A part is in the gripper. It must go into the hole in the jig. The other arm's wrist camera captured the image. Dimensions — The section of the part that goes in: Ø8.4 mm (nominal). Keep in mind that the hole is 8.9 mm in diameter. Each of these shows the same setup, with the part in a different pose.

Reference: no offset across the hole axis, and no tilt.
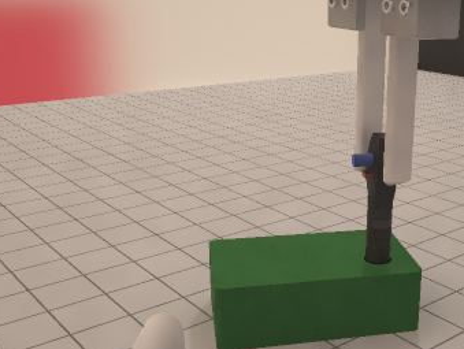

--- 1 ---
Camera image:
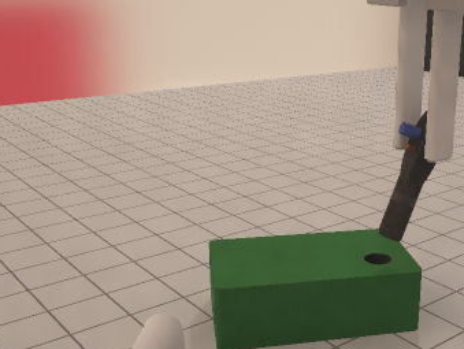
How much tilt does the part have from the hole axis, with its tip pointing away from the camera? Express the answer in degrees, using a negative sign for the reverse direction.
-12
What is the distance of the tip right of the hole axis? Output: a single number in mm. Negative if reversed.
3.5
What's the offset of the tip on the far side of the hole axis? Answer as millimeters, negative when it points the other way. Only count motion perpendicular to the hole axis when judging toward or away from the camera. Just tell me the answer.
-3.9
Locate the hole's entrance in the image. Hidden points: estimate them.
[377, 258]

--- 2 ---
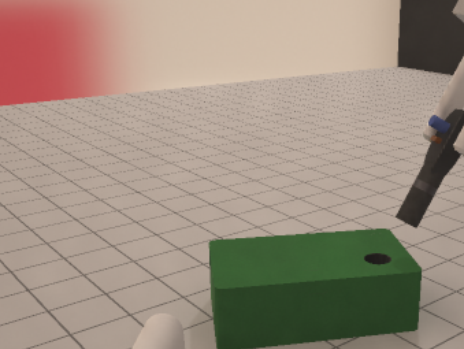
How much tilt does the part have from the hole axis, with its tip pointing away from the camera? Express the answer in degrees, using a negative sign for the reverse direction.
-19
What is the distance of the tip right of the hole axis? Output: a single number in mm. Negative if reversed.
9.1
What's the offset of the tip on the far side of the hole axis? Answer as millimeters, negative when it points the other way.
7.0
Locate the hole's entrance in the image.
[377, 258]
